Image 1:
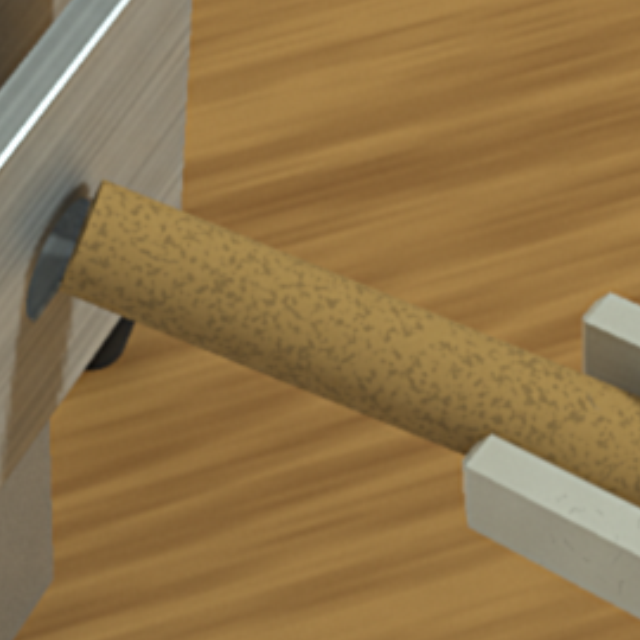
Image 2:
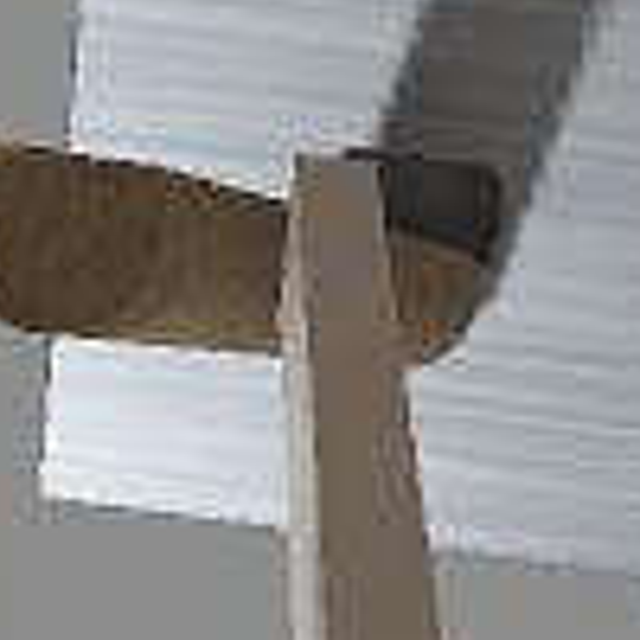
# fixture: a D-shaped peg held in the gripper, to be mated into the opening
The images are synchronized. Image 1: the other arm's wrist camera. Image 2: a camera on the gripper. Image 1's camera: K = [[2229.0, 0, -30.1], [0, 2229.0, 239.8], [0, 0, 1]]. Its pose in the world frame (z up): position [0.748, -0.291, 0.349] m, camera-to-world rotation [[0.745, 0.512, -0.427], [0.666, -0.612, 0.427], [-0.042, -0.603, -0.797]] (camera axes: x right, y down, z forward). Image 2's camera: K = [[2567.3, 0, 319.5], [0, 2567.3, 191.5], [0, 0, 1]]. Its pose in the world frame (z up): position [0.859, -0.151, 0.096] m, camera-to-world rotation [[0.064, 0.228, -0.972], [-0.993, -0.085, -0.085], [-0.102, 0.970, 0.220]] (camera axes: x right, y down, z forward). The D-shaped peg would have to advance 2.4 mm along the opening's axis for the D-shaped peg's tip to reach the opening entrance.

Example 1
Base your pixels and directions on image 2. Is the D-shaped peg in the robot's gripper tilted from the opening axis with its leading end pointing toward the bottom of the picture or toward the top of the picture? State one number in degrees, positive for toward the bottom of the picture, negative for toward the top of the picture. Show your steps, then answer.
Leading end at x=402, y=289
50 mm back along its center line: x=195, y=246
If it were straight, that would be at x=343, y=478
The difference has a component of 213.7 px toward the top of the picture
At about 14.71 px/mm, that's 213.7 / 14.71 = 14.5 mm
Its rear end leans asin(14.5 / 50) = 17° that way, so its leading end points toward the bottom of the picture
=> 17
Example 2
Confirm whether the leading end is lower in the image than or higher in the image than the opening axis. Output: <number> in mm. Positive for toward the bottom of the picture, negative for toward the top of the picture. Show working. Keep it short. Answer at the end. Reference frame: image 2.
Leading end at x=402, y=289, opening at x=414, y=212
Gap along the axis ≈ 2.4 mm
Pushed straight in, it lands at x=404, y=282
Its miss has a component of 70.4 px toward the bottom of the picture
Scale that way ≈ 11.46 px/mm
Offset = 70.4 / 11.46 = 6.1 mm
=> 6.1
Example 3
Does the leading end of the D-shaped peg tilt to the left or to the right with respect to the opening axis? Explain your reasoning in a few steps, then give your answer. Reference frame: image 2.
Leading end at x=402, y=289
50 mm back along its center line: x=195, y=246
If it were straight, that would be at x=343, y=478
The difference has a component of 153.0 px to the left
At about 15.15 px/mm, that's 153.0 / 15.15 = 10.1 mm
Its rear end leans asin(10.1 / 50) = 12° that way, so its leading end points to the right
=> Right
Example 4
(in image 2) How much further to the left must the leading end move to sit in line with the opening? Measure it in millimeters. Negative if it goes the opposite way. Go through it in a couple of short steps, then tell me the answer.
Leading end at x=402, y=289, opening at x=414, y=212
Gap along the axis ≈ 2.4 mm
Pushed straight in, it lands at x=404, y=282
Its miss has a component of 9.1 px to the left
Scale that way ≈ 11.76 px/mm
Offset = 9.1 / 11.76 = 0.8 mm
=> -0.8
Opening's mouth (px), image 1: x=61, y=259
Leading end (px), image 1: x=80, y=234
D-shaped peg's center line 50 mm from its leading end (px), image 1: x=495, y=403
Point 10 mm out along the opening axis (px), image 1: x=138, y=295
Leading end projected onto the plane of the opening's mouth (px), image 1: x=61, y=225
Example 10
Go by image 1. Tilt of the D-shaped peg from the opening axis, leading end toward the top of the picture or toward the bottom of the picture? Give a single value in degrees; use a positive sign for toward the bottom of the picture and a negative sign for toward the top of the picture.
3
